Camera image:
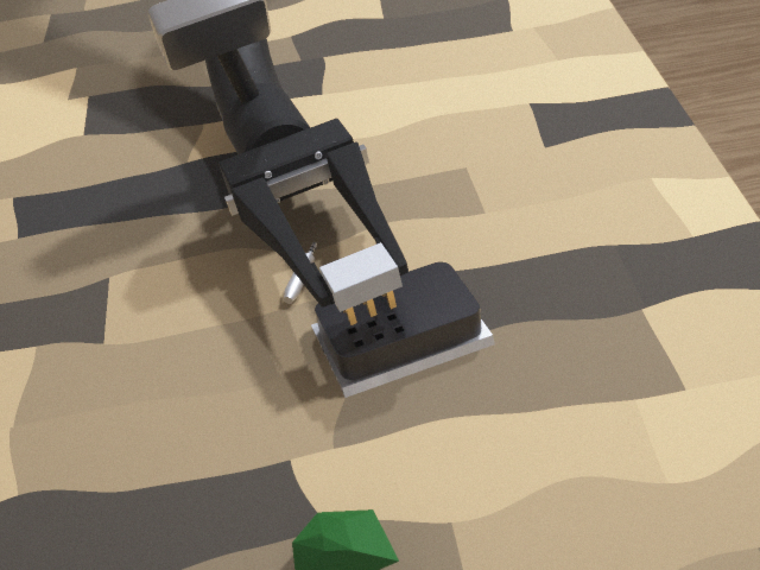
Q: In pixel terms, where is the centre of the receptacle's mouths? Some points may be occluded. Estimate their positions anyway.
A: [375, 329]
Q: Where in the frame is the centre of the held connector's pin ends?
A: [369, 308]
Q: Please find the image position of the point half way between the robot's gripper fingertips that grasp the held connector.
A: [365, 285]
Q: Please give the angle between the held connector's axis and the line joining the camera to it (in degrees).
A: 49 degrees
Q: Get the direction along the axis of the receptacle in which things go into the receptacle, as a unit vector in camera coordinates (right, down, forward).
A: [0.13, 0.78, 0.62]
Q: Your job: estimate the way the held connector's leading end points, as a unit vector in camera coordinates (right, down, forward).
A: [0.19, 0.75, 0.64]
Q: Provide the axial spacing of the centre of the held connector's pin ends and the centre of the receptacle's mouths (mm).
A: 12 mm
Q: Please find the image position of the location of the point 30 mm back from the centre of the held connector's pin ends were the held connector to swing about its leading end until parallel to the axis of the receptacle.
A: [361, 265]
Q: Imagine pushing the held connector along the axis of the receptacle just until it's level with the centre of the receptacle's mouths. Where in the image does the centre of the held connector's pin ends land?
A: [371, 323]
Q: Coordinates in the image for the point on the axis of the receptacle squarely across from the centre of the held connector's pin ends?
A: [372, 313]
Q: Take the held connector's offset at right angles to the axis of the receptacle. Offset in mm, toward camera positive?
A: -5 mm
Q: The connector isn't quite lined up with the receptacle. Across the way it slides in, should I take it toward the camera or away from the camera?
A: toward
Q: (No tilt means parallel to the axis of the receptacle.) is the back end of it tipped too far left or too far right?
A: left
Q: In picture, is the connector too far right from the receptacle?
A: No
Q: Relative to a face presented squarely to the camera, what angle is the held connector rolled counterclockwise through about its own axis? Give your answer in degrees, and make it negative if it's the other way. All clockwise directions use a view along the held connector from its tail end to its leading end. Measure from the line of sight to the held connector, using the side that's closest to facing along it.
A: 11
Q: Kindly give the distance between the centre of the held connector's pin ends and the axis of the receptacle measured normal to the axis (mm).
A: 6 mm
